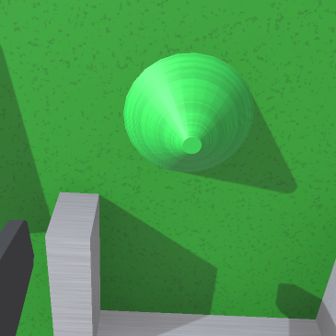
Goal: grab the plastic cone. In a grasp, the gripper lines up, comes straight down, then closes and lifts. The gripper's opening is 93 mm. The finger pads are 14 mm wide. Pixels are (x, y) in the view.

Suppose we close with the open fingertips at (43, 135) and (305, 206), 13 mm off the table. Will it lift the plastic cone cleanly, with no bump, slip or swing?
No.
